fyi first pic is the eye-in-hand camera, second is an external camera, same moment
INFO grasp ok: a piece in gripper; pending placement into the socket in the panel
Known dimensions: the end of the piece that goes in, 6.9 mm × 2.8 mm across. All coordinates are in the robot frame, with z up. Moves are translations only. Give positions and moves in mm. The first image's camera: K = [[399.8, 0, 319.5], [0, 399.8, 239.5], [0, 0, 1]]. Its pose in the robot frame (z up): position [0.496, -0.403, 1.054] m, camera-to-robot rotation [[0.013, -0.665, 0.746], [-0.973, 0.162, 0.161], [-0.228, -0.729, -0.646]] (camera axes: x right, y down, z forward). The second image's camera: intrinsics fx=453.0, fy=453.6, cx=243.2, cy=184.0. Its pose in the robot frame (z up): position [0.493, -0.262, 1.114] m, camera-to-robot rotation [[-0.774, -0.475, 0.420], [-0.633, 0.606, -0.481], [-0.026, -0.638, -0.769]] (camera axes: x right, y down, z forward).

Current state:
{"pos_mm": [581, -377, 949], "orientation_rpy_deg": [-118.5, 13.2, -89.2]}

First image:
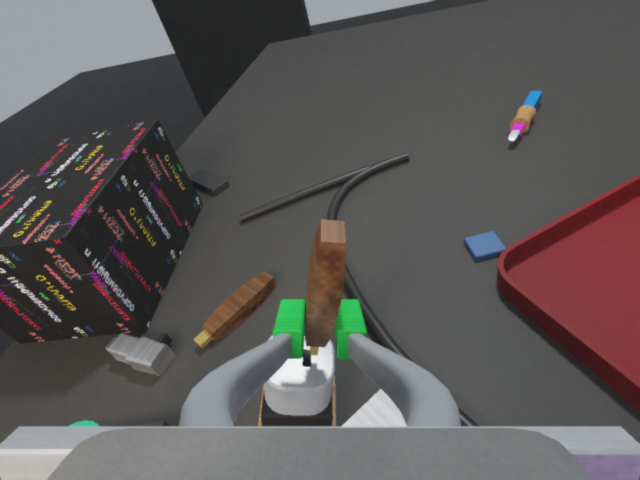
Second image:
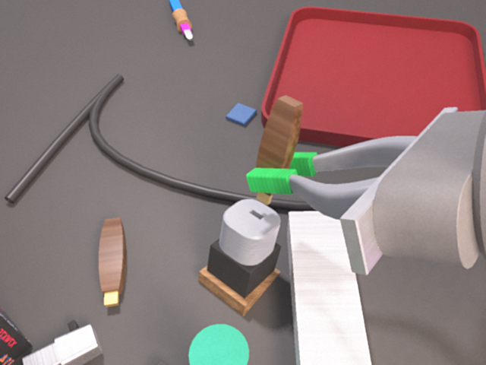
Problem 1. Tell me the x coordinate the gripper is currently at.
581 mm
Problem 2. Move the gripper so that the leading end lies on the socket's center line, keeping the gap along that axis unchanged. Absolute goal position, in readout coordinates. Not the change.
[582, -375, 950]
